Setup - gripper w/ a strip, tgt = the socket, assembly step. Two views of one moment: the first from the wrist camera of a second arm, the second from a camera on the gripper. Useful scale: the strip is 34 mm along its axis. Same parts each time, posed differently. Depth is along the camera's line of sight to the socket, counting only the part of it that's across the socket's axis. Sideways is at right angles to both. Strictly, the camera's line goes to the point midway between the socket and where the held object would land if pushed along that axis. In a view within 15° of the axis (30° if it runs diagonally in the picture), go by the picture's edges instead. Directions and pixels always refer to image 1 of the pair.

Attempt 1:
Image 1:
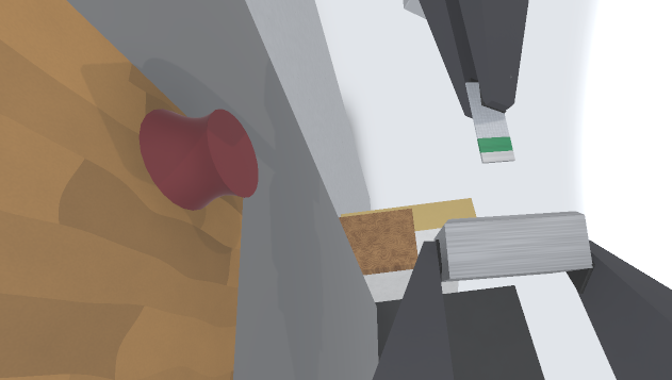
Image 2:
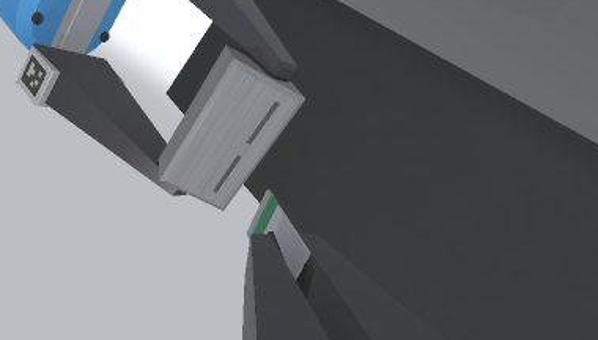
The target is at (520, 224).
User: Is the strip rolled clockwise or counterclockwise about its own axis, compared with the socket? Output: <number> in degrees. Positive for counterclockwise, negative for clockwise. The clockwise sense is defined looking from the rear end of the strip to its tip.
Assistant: +10
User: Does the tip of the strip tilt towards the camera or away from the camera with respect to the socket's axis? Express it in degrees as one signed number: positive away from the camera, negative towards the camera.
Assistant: +3

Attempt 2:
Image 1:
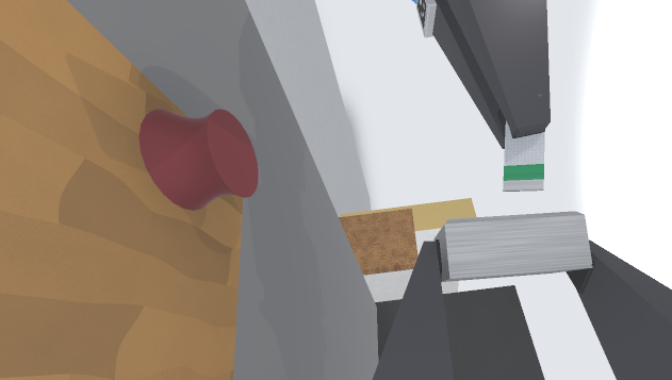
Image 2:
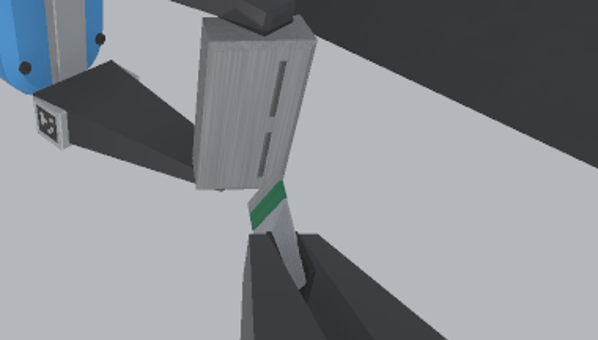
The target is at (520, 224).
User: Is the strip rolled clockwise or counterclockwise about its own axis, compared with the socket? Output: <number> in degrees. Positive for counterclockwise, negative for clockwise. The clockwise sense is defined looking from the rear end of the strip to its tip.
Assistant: -22
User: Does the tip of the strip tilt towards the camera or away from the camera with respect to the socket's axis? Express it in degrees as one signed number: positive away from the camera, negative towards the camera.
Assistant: -4

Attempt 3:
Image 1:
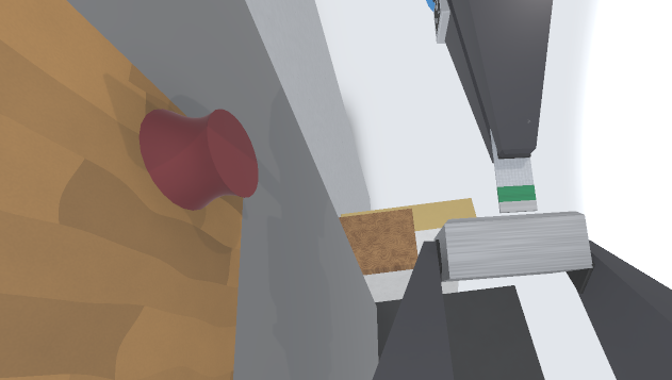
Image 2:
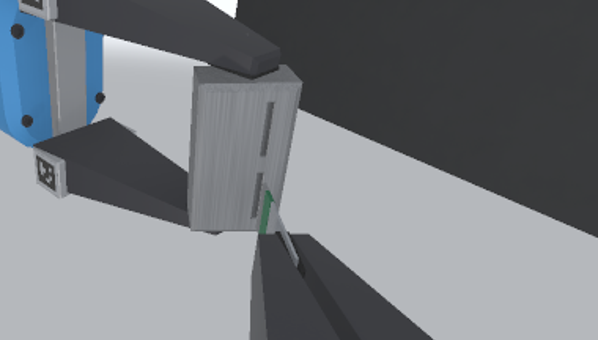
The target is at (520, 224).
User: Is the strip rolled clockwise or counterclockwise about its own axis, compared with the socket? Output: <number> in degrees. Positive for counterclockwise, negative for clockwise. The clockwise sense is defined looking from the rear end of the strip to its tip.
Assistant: 0
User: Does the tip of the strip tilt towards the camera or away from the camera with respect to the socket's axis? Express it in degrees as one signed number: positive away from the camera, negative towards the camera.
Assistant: 0

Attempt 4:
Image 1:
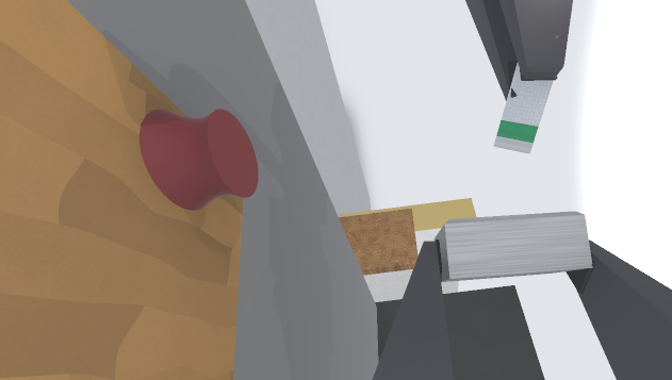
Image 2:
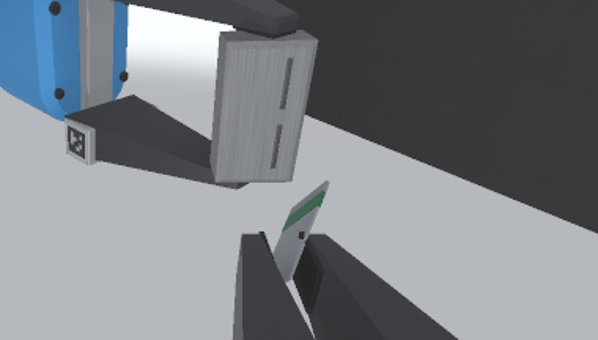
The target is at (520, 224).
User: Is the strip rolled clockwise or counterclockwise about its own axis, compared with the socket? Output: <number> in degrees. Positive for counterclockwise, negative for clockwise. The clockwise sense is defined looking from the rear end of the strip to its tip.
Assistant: -28
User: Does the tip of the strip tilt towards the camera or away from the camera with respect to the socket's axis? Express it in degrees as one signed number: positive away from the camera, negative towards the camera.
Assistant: +20

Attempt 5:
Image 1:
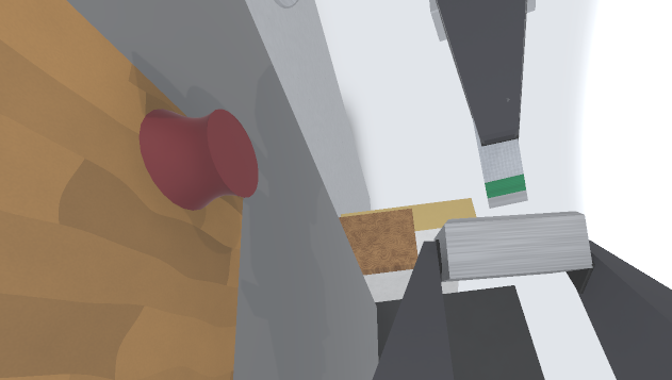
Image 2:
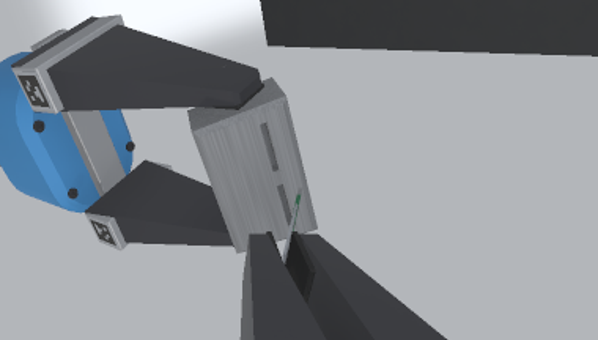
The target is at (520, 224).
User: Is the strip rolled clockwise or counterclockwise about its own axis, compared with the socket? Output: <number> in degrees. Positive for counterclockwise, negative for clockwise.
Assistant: -22
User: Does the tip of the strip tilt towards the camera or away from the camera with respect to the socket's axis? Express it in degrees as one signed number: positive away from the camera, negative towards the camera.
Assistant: +21

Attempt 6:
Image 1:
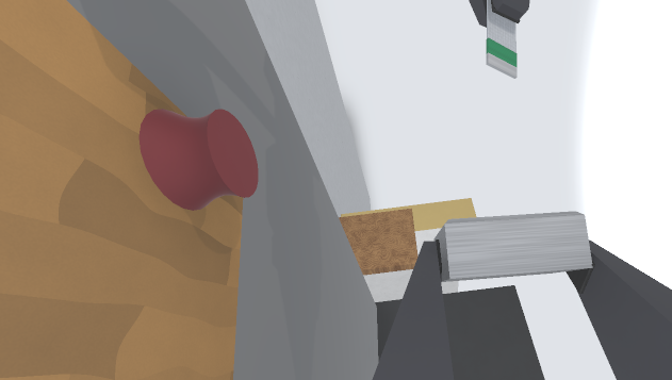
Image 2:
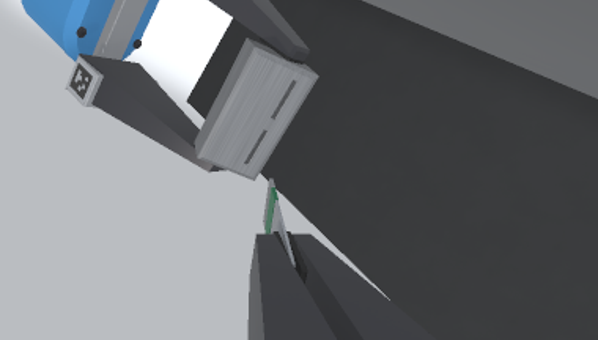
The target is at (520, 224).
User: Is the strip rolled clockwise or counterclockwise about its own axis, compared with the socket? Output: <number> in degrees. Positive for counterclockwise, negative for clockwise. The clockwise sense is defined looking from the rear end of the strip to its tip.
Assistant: +25
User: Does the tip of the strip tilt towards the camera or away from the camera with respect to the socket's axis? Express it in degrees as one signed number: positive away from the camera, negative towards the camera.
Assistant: -2
